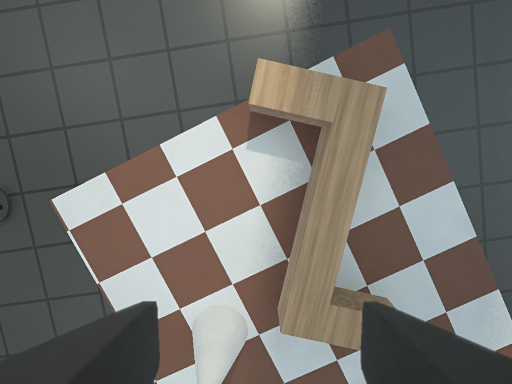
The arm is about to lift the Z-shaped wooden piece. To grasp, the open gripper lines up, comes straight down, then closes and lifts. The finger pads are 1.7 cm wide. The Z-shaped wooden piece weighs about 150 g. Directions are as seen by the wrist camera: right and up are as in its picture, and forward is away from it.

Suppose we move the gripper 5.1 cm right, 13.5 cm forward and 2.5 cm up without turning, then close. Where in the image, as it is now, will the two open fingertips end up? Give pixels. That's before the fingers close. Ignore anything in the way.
(291, 208) and (367, 208)

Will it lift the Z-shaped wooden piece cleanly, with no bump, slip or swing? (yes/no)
yes

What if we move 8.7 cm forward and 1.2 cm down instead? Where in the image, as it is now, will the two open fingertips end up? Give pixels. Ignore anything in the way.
(209, 281) and (306, 282)

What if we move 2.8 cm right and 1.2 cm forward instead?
(264, 314) and (441, 314)

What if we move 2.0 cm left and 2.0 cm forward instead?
(117, 303) and (279, 304)

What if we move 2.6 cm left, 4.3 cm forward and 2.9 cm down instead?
(127, 354) and (258, 355)

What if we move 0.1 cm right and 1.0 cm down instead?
(161, 370) and (364, 371)

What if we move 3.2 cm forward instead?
(186, 292) and (331, 293)
